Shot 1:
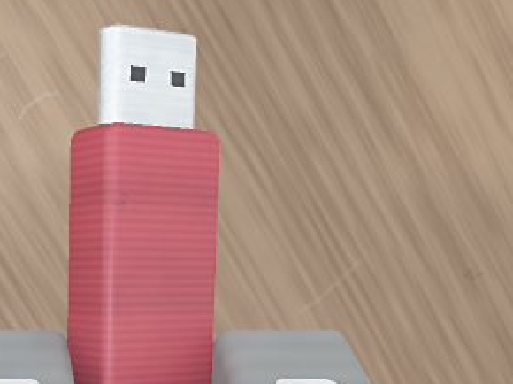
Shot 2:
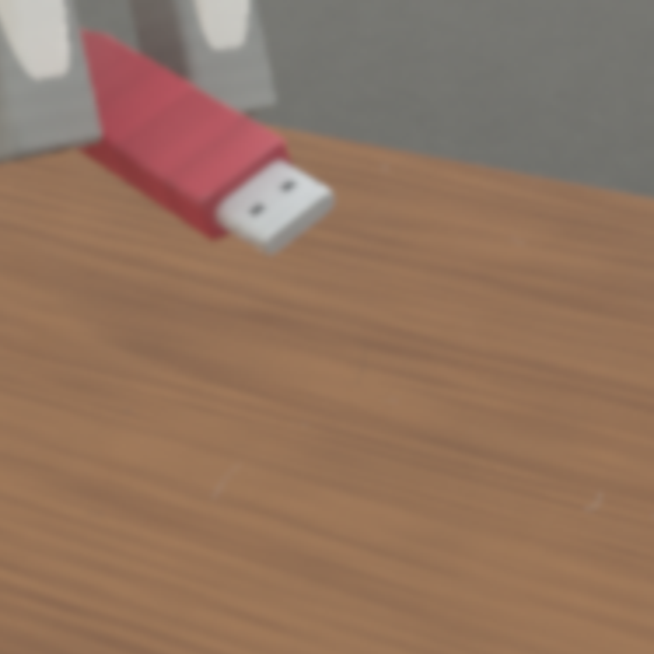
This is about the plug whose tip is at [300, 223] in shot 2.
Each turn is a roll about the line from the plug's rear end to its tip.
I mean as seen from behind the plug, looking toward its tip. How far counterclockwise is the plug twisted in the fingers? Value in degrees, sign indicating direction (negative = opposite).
-27
